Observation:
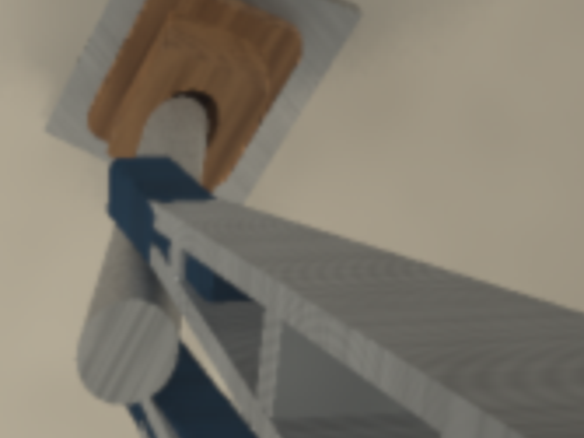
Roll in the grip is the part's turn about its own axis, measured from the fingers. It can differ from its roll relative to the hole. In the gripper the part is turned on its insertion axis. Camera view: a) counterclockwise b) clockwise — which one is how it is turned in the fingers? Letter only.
b
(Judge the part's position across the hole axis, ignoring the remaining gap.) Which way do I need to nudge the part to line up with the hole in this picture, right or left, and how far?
Right, 2 mm
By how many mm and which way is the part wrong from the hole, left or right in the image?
2 mm left
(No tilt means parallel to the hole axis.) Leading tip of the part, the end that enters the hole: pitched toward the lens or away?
Away
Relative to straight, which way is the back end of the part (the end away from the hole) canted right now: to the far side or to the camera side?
Camera side
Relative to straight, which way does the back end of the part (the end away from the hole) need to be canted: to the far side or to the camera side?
Far side
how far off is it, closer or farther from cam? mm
closer, 1 mm
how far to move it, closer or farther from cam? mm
farther, 1 mm
